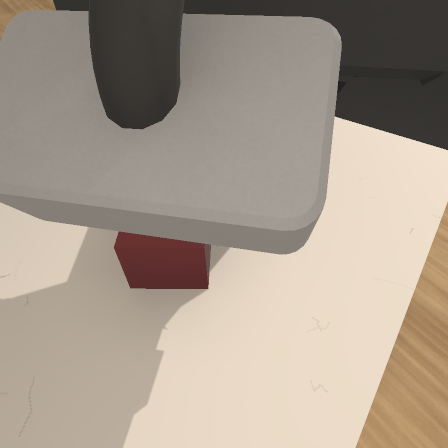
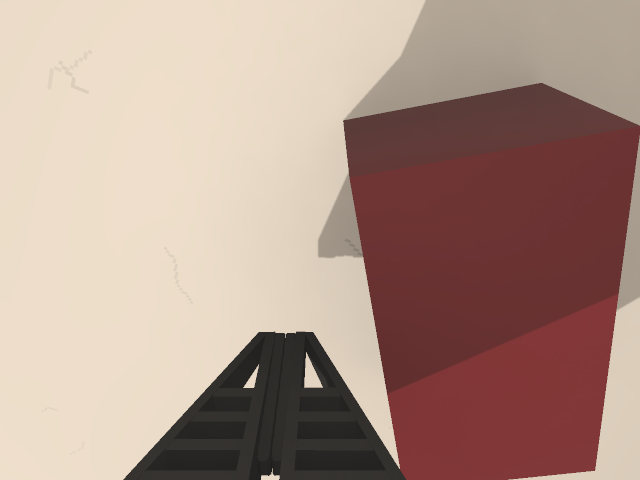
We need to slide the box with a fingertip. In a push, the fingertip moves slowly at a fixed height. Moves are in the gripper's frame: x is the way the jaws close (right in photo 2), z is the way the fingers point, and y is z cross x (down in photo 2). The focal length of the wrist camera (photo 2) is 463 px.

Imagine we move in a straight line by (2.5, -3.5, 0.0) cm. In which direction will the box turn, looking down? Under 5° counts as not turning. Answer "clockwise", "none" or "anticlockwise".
clockwise

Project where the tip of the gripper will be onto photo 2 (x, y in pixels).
(411, 190)

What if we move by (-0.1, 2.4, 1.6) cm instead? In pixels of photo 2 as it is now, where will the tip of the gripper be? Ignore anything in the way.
(293, 370)

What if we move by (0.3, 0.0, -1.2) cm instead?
(297, 382)

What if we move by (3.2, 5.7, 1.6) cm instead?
(405, 451)
